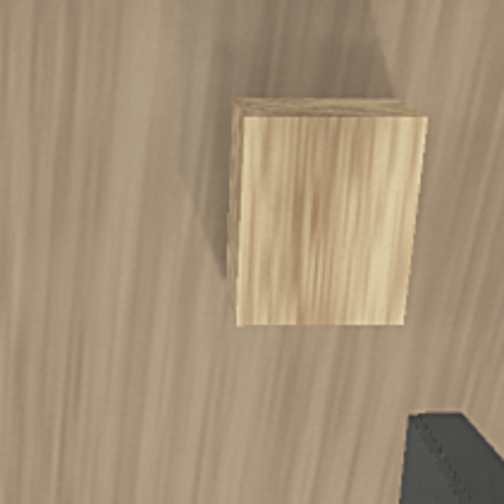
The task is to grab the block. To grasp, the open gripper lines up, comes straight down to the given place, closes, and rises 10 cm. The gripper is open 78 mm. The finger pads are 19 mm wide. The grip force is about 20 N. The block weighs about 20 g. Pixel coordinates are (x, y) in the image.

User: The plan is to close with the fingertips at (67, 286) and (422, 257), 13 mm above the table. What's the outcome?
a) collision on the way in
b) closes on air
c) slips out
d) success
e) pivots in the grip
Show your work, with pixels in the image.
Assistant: Way in: clear.
The fingers overlap it by 8 mm from their tips.
Width at the pads: 37 mm
Once gripped, the pads press on it head-on.
Weight: about 20 g
Center of mass: (316, 210), 13 mm horizontally from the middle of where it's gripped
The pads can hold that.
Answer: d
